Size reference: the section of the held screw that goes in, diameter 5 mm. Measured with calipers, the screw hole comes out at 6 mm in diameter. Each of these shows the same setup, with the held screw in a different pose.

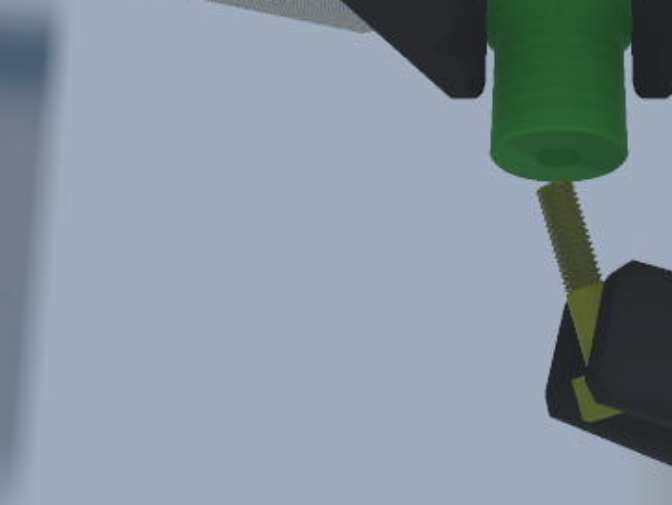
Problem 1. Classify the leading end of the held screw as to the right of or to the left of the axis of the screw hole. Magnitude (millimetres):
Left, 0.6 mm
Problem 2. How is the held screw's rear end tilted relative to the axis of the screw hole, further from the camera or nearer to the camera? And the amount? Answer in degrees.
Further, 7°
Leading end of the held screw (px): (554,186)
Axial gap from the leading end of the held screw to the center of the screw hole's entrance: 3.4 mm

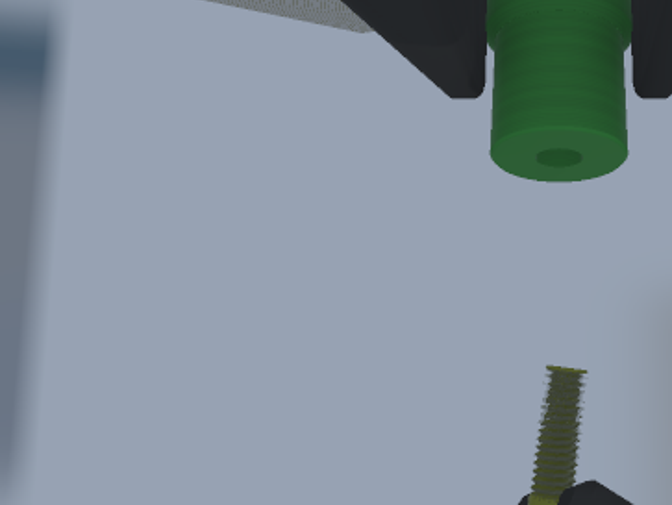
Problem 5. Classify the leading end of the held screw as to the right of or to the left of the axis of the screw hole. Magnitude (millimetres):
Right, 0.9 mm
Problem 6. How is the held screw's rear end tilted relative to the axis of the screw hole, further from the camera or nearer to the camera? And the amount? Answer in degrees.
Further, 9°
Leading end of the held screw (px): (566,367)
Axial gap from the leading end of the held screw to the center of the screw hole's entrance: 24.8 mm

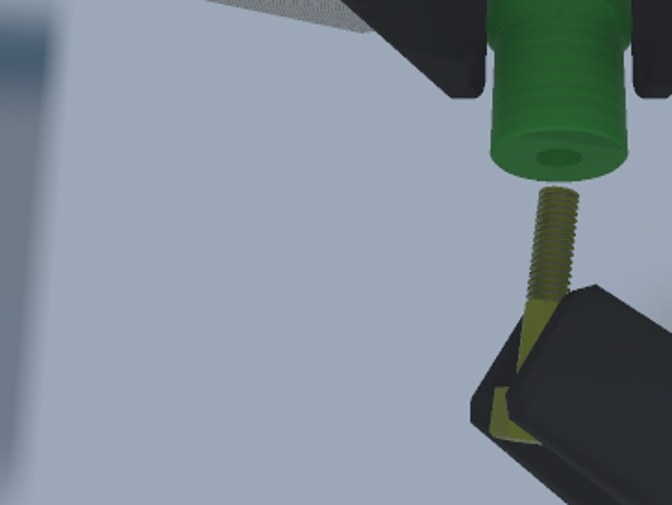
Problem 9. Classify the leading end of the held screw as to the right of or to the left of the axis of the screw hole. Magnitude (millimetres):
0.0 mm
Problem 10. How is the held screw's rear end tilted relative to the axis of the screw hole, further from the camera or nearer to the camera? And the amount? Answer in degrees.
Further, 2°
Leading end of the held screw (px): (559,192)
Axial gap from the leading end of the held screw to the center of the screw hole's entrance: 5.9 mm
